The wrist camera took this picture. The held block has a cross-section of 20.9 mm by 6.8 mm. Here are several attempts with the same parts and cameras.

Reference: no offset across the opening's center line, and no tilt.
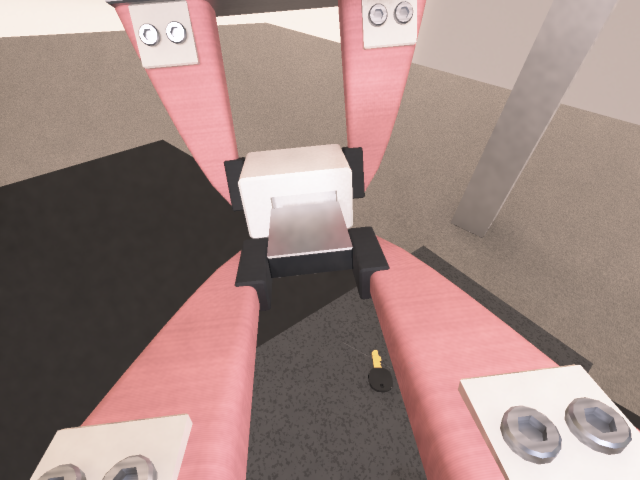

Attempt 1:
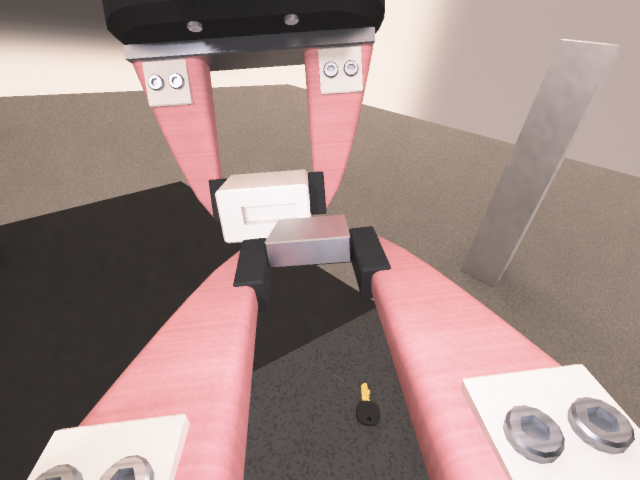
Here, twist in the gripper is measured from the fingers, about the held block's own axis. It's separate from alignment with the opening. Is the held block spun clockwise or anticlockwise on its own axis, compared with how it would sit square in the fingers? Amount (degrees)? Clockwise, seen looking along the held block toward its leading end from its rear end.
Clockwise, 1°

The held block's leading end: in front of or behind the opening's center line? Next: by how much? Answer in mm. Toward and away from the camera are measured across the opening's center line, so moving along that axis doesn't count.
In front, 8 mm

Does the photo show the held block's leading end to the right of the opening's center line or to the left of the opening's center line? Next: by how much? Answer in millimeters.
Right, 16 mm

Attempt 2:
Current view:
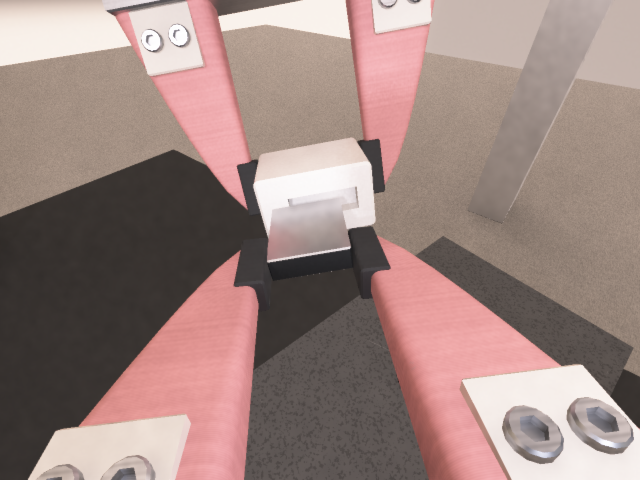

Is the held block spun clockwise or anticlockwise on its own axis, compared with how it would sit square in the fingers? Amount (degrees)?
Anticlockwise, 5°

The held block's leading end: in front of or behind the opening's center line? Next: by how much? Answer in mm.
Behind, 1 mm

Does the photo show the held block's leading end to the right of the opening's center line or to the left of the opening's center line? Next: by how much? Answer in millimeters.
Left, 5 mm

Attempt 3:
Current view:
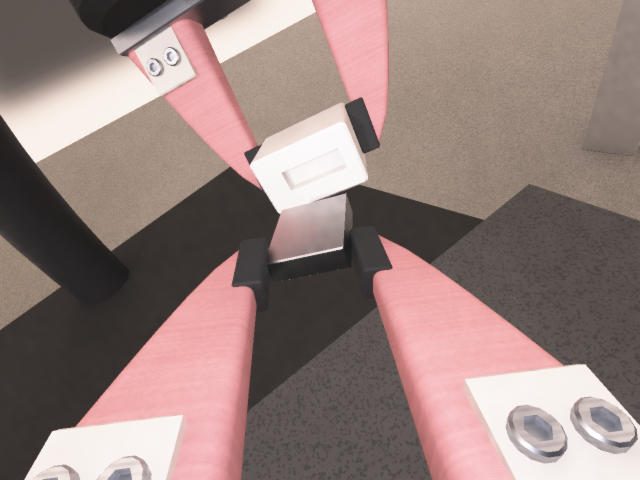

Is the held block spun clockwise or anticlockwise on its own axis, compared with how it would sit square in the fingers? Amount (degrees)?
Anticlockwise, 15°

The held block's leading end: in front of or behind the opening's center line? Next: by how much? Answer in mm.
Behind, 5 mm

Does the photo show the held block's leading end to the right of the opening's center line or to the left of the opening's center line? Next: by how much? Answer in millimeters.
Right, 3 mm

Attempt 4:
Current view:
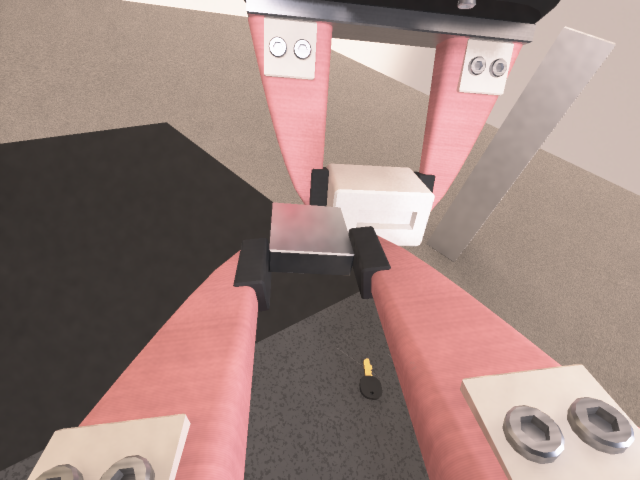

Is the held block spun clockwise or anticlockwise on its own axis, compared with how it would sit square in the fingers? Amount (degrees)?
Clockwise, 11°

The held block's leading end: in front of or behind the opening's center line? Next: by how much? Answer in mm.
In front, 19 mm

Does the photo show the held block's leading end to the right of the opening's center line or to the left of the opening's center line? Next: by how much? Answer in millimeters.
Left, 25 mm
